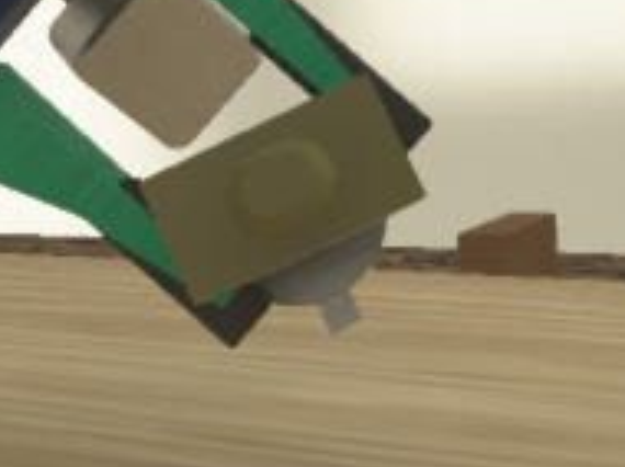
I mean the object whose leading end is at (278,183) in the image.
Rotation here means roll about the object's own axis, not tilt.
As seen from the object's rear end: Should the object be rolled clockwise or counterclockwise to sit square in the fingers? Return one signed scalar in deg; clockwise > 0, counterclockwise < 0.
23
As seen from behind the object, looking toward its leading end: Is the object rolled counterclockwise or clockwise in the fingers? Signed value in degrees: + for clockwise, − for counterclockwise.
-23
